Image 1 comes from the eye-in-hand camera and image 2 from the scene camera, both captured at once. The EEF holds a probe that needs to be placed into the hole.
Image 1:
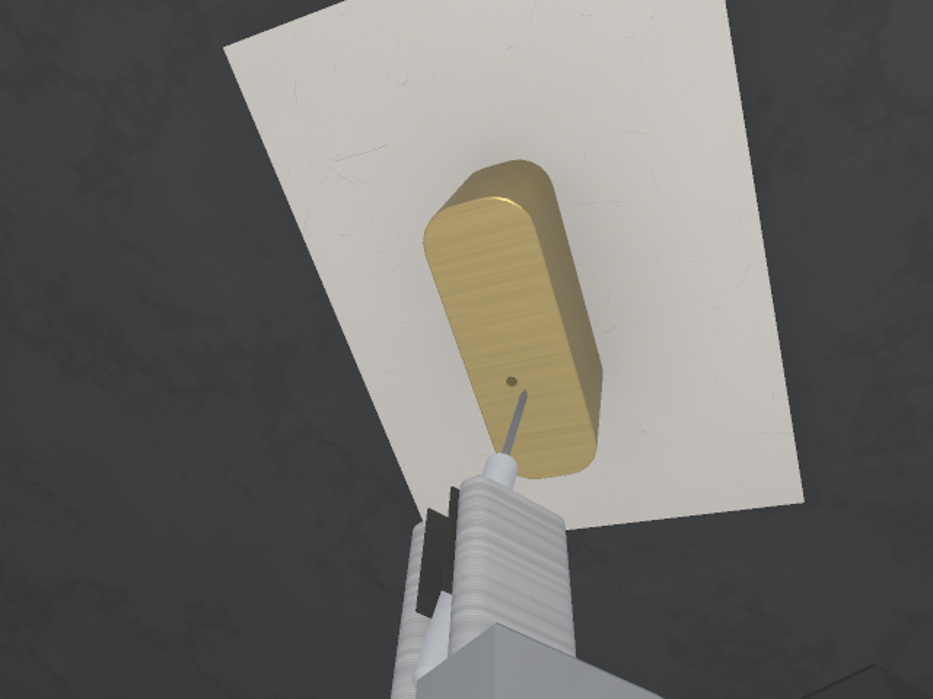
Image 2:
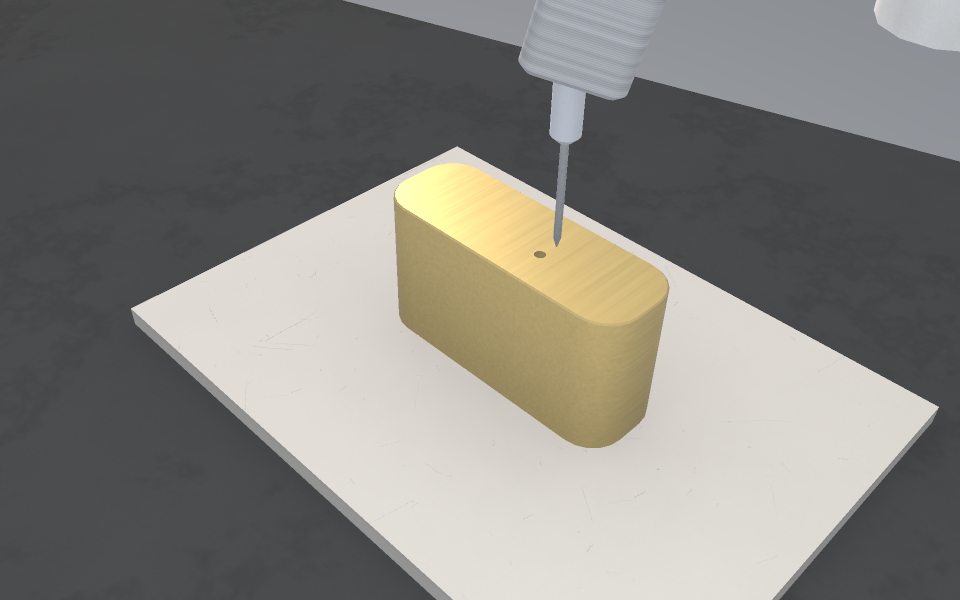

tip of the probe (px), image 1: [525, 389]
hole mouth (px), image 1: [511, 381]
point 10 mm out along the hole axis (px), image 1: [504, 402]
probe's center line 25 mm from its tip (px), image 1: [506, 452]
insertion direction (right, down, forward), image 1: [0.19, -0.44, 0.88]
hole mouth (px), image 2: [539, 254]
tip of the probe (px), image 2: [556, 246]
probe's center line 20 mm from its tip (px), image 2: [562, 173]
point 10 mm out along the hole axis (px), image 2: [542, 218]
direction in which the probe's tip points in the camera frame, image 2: [-0.01, 0.74, 0.67]
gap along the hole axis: 1.6 mm
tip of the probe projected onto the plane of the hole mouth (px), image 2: [555, 252]
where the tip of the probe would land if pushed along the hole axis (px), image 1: [526, 386]
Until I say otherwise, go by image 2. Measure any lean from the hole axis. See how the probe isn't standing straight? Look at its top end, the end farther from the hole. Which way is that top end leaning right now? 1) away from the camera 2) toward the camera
2
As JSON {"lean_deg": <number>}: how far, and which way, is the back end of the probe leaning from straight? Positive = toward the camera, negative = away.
{"lean_deg": 2}
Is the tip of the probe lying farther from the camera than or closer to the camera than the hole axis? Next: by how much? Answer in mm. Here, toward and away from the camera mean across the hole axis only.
1.2 mm farther
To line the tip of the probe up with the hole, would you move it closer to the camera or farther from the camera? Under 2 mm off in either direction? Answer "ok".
ok
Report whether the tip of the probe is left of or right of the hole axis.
right
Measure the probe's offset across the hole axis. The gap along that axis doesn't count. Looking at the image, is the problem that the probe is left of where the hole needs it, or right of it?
It's right of it.
